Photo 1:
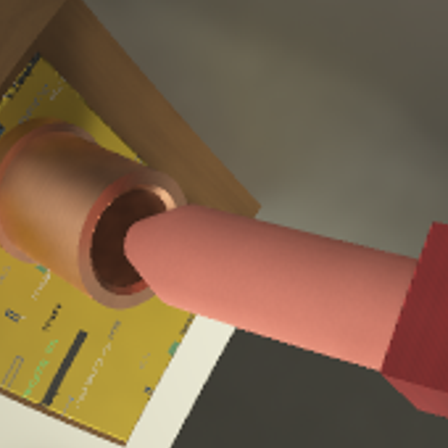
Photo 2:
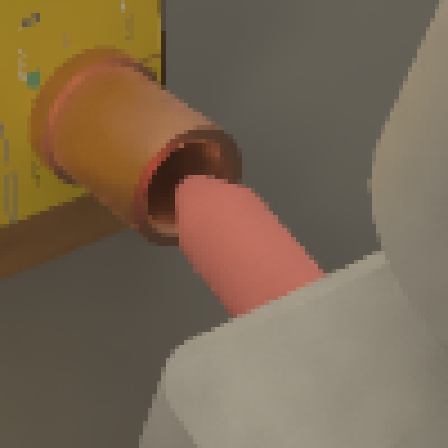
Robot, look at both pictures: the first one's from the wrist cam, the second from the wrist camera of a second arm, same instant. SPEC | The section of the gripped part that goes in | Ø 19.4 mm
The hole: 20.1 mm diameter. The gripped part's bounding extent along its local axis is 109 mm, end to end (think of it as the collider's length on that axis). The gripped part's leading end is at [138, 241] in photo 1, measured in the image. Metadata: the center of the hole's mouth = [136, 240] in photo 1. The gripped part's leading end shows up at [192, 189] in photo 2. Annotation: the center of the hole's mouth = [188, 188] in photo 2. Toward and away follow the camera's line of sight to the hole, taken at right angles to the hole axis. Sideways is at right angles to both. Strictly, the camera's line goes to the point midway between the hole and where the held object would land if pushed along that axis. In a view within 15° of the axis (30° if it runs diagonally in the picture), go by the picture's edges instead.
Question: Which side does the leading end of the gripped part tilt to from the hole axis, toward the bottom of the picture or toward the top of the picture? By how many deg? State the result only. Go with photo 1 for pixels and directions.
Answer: Down, 8°
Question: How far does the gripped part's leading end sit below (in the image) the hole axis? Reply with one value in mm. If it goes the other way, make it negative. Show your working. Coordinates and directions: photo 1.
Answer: Leading end at [138, 241], hole at [136, 240]
Gap along the axis ≈ 0.9 mm
Pushed straight in, it lands at [135, 240]
Its miss has a component of 0.1 px toward the top of the picture
Scale that way ≈ 5.14 px/mm
Offset = 0.1 / 5.14 = 0.0 mm
Answer: 0.0
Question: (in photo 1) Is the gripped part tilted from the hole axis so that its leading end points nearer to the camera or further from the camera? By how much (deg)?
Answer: Nearer, 7°
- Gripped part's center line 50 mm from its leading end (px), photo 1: [365, 305]
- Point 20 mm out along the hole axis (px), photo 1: [202, 275]
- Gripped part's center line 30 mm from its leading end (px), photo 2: [266, 281]
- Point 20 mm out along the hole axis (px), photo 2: [246, 232]
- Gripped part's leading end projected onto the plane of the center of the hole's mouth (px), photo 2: [189, 187]
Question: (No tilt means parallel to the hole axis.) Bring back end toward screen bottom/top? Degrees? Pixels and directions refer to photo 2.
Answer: Toward screen top, 11°
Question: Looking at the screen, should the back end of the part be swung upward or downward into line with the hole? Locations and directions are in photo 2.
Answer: upward
